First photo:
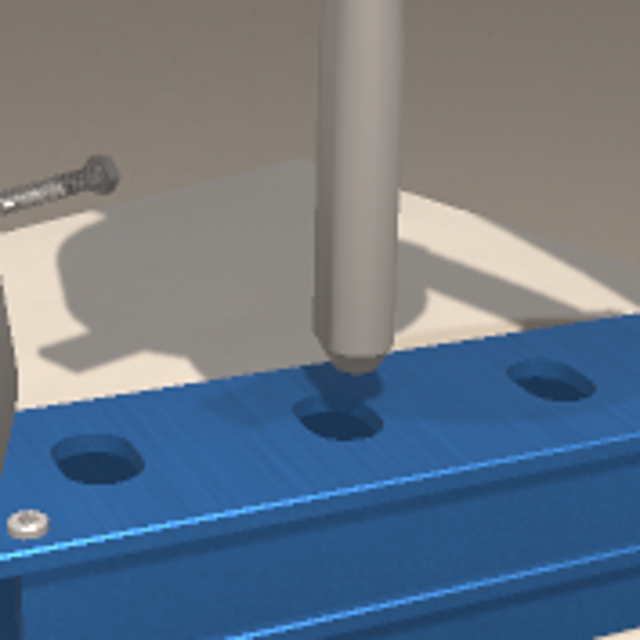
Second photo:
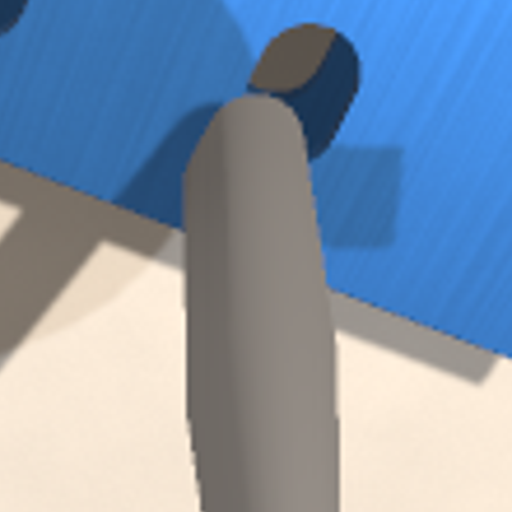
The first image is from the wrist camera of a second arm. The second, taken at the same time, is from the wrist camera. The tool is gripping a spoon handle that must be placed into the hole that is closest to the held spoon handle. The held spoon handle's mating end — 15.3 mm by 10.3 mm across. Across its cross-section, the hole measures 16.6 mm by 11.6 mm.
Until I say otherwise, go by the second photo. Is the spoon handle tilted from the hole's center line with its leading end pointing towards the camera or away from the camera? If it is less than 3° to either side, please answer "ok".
ok
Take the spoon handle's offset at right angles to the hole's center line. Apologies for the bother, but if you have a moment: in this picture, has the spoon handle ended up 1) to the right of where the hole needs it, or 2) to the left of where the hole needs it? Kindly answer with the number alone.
2
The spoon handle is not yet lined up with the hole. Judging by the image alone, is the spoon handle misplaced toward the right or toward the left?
Toward the left
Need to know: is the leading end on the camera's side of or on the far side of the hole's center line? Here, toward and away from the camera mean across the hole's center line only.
far side
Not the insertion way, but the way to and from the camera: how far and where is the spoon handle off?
2.1 mm too far from the camera
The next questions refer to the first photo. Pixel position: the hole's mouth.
[337, 416]
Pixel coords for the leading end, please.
[352, 361]
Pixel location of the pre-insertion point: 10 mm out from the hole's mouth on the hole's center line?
[339, 354]
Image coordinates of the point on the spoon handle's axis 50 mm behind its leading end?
[361, 34]
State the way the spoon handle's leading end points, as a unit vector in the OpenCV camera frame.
[-0.04, 0.94, 0.34]
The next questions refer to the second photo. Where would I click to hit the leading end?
[241, 146]
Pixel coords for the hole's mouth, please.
[298, 97]
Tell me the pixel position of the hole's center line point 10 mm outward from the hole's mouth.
[304, 134]
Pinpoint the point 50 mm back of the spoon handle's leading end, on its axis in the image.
[261, 392]
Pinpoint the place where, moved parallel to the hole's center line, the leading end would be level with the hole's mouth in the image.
[239, 124]
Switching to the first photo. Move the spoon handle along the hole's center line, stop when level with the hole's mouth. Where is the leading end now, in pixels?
[351, 398]
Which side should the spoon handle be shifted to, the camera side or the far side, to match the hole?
The camera side, 6.8 mm.
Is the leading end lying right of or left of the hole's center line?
right
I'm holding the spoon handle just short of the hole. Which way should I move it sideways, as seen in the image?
Left.
